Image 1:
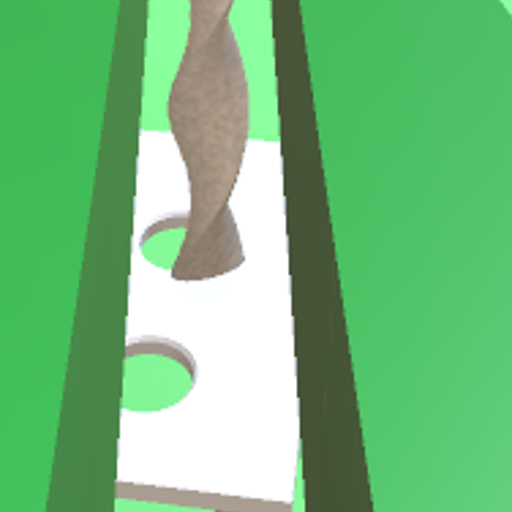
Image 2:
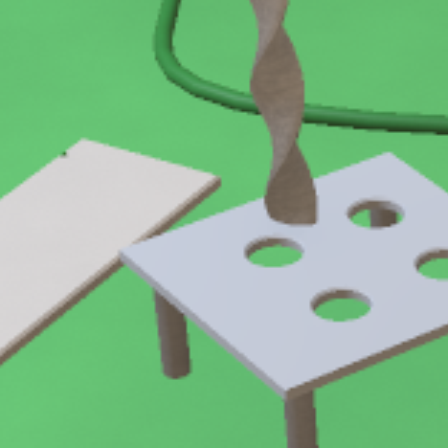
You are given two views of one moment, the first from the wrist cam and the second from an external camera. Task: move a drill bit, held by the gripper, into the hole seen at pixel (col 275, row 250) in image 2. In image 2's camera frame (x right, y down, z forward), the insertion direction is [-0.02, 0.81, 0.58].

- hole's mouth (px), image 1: (180, 240)
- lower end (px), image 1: (208, 266)
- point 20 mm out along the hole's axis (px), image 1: (179, 92)
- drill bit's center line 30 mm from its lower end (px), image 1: (208, 25)
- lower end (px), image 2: (292, 218)
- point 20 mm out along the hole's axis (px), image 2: (266, 149)
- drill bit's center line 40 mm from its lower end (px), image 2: (268, 13)
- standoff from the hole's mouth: 2.0 mm
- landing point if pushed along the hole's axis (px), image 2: (293, 228)
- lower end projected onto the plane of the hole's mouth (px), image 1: (208, 281)
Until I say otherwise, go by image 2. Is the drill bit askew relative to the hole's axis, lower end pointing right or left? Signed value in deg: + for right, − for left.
+2
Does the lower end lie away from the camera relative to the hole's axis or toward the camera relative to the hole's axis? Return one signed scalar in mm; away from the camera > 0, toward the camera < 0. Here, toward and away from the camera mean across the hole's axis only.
+6.9
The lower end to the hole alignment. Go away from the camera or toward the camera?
toward
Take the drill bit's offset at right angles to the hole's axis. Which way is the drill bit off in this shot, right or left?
It's off to the right.
